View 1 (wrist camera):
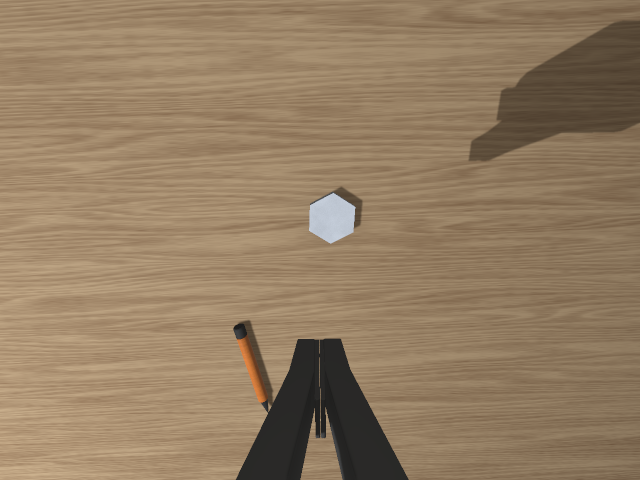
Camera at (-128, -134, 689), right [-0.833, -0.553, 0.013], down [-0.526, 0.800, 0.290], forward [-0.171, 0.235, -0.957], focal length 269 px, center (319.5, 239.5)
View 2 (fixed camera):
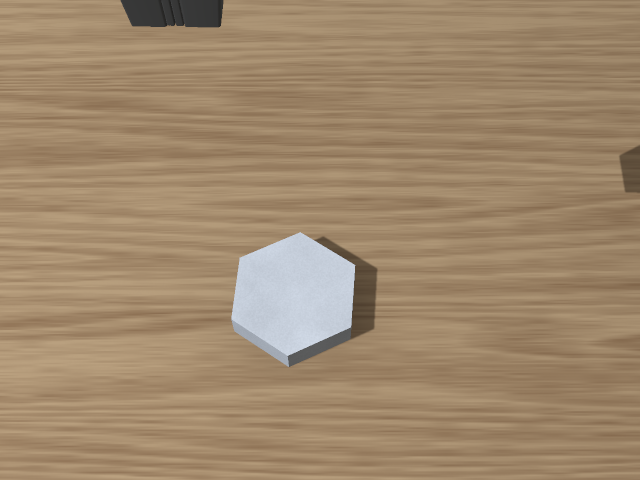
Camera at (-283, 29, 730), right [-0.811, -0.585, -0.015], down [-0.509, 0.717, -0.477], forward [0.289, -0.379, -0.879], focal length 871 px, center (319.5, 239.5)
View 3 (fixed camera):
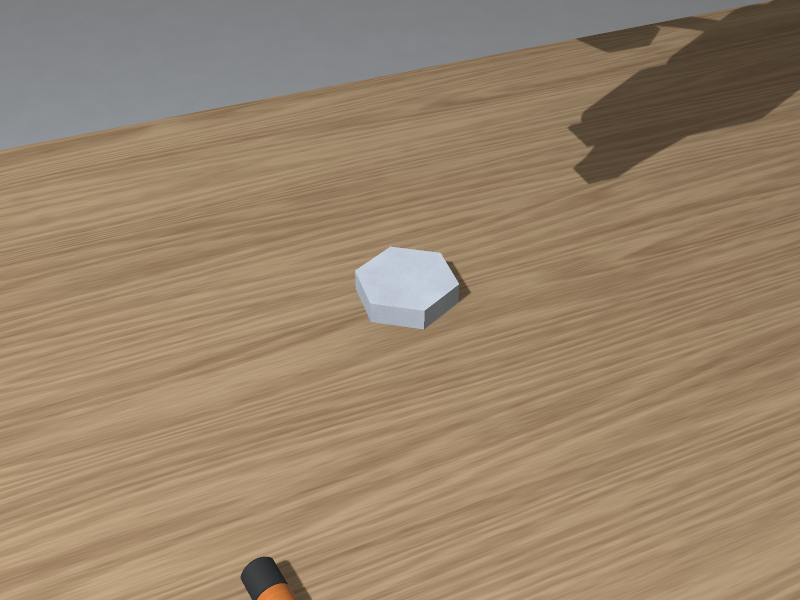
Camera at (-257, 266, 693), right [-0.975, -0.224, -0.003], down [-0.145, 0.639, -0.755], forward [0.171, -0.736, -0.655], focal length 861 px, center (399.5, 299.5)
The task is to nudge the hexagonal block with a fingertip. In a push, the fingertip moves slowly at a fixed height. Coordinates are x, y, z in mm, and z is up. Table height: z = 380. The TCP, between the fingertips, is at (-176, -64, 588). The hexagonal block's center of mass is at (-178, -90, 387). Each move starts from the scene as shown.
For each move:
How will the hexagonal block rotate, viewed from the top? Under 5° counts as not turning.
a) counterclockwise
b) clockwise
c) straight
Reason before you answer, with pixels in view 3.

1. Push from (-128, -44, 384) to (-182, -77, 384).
Center of mass: (406, 286)
Path: (294, 330) to (408, 305)
Looking along the push, its line passes 12 mm right of the center of mass.
Pushing on the right turns it counterclockwise.
Answer: a

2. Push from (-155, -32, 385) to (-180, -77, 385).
Center of mass: (406, 286)
Path: (337, 353) to (405, 304)
Looking along the push, its line passes 8 mm right of the center of mass.
Pushing on the right turns it counterclockwise.
Answer: a

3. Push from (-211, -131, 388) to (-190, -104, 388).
Center of mass: (406, 286)
Path: (477, 247) to (432, 271)
The line of the push goes through the center of mass.
That leaves almost no lever to turn it.
Answer: c

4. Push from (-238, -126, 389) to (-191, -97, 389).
Center of mass: (406, 286)
Path: (523, 258) to (432, 278)
The line of the push goes through the center of mass.
That leaves almost no lever to turn it.
Answer: c

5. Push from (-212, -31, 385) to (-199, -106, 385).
Center of mass: (406, 286)
Path: (446, 372) to (448, 275)
Looking along the push, its line passes 23 mm right of the center of mass.
Pushing on the right turns it counterclockwise.
Answer: a
